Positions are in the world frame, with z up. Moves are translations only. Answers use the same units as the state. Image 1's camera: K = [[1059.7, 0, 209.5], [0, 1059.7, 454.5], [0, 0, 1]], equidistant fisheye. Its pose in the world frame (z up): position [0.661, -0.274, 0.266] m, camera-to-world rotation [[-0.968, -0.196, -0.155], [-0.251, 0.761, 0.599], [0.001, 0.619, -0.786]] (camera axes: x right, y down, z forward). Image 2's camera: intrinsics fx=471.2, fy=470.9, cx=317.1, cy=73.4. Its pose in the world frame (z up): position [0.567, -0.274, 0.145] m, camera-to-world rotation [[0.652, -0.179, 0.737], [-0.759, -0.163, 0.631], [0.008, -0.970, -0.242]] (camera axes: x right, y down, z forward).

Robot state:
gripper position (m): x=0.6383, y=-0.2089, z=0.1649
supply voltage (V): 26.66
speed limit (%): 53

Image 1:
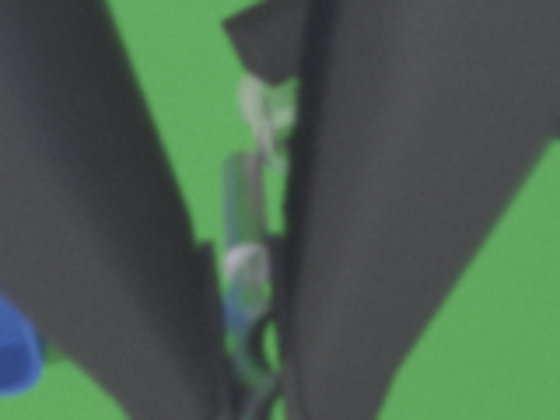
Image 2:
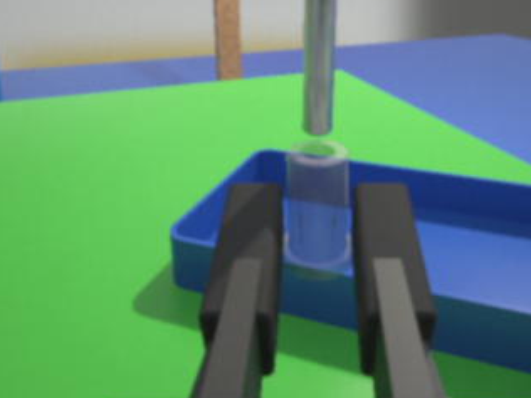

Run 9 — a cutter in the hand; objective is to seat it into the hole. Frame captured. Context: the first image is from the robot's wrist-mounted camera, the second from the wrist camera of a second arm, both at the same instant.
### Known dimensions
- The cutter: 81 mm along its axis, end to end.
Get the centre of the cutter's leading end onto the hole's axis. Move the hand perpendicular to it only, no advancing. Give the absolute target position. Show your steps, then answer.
Now at x=0.6383, y=-0.2089, z=0.1649
Move by x=-0.0068, y=-0.0060, z=-0.0003
x: 0.6383 - 0.0068 = 0.6315
y: -0.2089 - 0.0060 = -0.2149
z: 0.1649 - 0.0003 = 0.1646
Answer: x=0.6315, y=-0.2149, z=0.1646
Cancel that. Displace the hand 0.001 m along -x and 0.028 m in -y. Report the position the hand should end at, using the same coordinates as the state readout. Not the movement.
x=0.6373, y=-0.2369, z=0.1649
